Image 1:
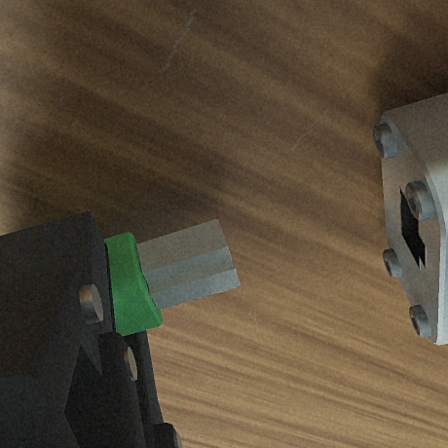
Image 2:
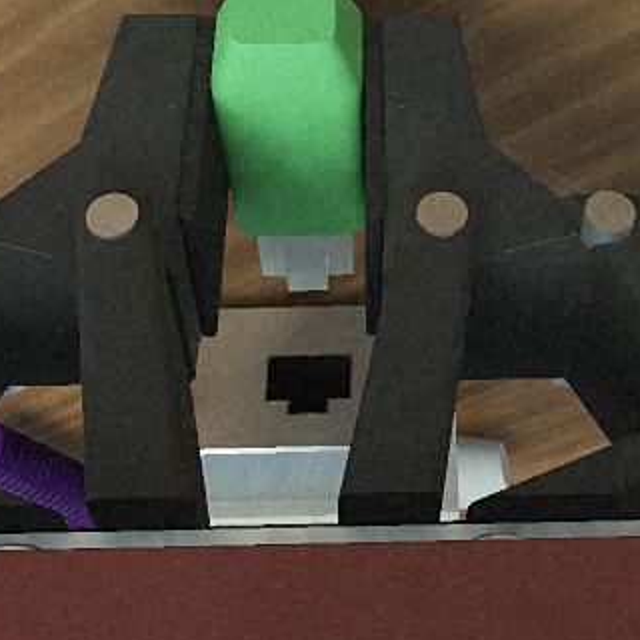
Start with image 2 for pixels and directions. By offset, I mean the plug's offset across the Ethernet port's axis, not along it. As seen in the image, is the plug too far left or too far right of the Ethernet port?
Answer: Too far right
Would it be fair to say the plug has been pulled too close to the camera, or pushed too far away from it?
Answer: pushed
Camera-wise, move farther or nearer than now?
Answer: Nearer
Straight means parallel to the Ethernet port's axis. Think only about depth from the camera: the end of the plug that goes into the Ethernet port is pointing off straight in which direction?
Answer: Away from the camera
